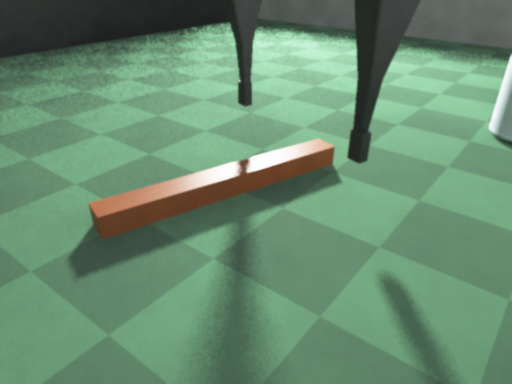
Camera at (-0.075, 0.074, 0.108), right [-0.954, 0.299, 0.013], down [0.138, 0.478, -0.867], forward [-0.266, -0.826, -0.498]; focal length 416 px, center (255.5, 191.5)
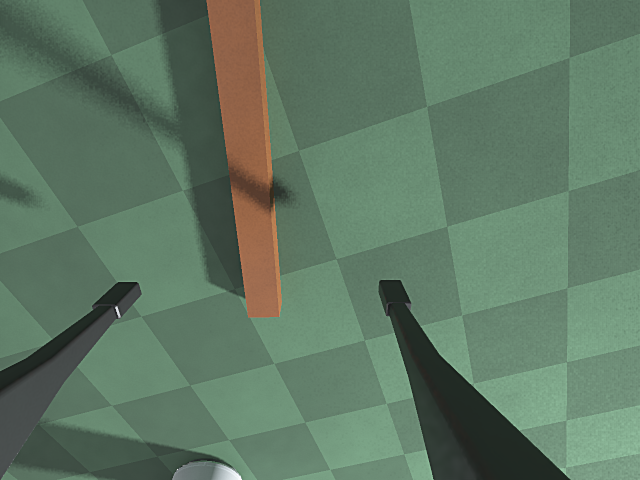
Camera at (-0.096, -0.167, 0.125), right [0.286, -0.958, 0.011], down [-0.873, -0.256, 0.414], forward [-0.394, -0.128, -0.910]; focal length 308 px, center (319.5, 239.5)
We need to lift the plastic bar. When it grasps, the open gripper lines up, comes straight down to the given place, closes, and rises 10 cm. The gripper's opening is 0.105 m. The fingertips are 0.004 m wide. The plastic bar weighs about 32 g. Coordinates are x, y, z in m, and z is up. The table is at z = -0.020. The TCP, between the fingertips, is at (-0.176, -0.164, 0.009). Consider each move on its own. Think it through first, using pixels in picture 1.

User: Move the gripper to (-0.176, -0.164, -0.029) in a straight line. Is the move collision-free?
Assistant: Path of the gripper's tip: (292, 127) to (289, 179)
Height above the table: 0.029 m to -0.009 m
After 0.030 m, a finger hits the table at (244, 143).
Answer: No

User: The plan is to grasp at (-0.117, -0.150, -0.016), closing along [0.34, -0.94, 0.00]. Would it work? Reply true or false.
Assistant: Open fingertips: (171, 154) and (262, 221)
Their height above the table: 0.004 m
Way in: clear.
The fingers overlap it by 0.009 m from their tips.
Width at the pads: 0.016 m
Once gripped, the pads press on it head-on.
Weight: about 32 g
Center of mass: (228, 180), 0.008 m horizontally from the middle of where it's gripped
The pads can hold that.
Answer: true
